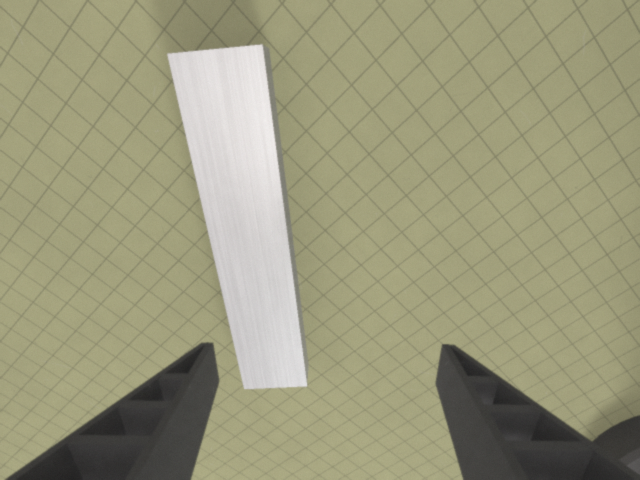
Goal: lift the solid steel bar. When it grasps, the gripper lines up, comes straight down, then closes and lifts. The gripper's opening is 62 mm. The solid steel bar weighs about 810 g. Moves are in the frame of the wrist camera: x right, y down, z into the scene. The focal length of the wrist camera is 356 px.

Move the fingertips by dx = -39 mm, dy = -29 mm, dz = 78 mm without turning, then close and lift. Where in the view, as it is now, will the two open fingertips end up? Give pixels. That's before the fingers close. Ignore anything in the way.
[184, 250] and [308, 250]

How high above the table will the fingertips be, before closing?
7 mm

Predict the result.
It's held firmly, and lifts cleanly.

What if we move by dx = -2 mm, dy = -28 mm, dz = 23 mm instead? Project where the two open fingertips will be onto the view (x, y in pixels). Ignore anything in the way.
[230, 259] and [410, 260]

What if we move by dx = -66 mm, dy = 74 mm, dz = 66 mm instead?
[116, 472] and [248, 474]

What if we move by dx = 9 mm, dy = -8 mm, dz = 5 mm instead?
[252, 328] and [465, 329]

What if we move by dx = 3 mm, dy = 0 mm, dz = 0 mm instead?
[228, 362] and [450, 364]

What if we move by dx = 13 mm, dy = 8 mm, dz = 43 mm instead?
[280, 345] and [435, 346]

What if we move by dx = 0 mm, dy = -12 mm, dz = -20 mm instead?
[190, 340] and [468, 342]

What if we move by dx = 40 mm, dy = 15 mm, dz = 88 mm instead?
[341, 334] and [459, 334]

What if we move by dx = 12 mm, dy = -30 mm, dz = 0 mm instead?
[259, 254] and [481, 255]
